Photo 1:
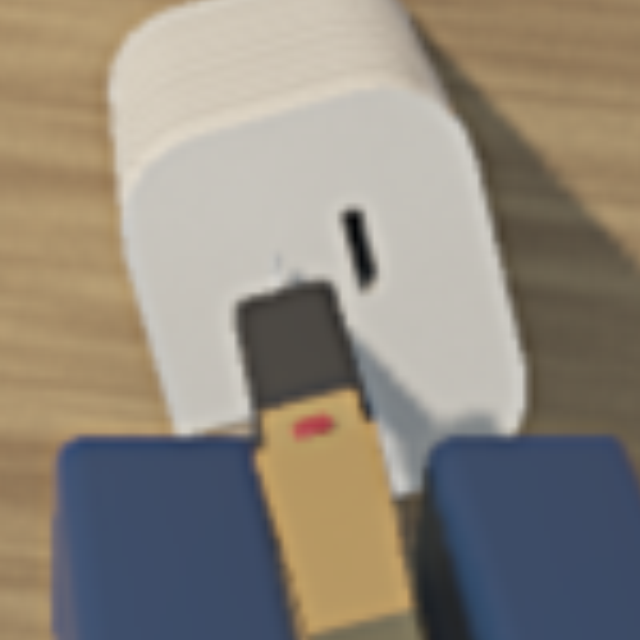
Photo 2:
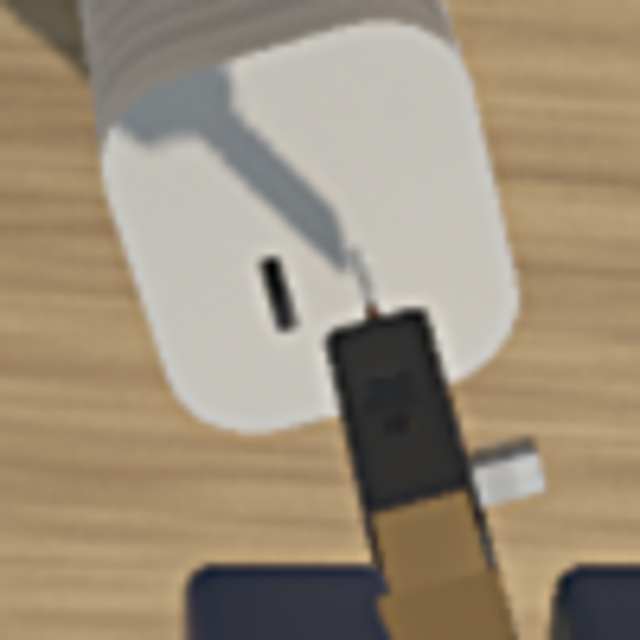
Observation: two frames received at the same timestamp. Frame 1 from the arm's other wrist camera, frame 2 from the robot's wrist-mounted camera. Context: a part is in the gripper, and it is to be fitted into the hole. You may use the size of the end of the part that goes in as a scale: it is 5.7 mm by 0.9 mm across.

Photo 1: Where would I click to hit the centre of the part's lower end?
(281, 289)
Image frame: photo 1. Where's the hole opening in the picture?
(360, 251)
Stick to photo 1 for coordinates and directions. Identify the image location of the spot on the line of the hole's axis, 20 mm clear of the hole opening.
(393, 349)
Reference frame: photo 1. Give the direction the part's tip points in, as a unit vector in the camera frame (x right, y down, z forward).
[0.04, -0.44, 0.90]
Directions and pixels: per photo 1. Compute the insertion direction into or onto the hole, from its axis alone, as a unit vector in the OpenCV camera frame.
[0.05, -0.41, 0.91]
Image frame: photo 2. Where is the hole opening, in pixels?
(278, 295)
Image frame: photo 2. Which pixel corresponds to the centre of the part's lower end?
(364, 278)
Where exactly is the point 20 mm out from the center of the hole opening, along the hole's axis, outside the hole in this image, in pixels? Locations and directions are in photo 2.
(316, 475)
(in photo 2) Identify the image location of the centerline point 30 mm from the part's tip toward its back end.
(431, 548)
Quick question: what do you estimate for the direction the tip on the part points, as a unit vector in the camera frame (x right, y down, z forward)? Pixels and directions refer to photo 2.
[-0.04, -0.65, 0.76]
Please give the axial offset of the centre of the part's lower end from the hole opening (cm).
0.2 cm
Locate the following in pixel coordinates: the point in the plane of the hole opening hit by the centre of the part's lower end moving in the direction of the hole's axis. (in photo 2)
(360, 264)
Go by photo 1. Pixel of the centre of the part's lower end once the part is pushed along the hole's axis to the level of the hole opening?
(280, 281)
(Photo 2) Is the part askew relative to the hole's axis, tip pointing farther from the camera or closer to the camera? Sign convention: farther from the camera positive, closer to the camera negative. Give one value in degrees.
2.1
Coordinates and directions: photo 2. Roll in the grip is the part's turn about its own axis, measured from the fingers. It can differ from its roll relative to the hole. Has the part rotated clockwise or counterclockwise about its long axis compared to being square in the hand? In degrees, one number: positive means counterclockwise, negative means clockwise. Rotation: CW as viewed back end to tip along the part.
17.1
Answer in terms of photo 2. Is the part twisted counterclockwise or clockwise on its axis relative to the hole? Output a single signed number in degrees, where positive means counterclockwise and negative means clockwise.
-0.2
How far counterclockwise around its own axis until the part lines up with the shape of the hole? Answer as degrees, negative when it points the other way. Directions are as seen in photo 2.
0.2
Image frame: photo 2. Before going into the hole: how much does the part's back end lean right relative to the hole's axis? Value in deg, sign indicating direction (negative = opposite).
0.0
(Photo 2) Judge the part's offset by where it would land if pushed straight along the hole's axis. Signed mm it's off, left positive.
-6 mm
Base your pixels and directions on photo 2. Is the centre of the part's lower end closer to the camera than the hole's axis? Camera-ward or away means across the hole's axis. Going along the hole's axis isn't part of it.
yes
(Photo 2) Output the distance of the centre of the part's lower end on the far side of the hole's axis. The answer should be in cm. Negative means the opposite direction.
-0.1
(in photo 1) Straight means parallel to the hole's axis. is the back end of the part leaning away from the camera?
yes
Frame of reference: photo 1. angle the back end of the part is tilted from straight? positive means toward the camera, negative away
-2.1°
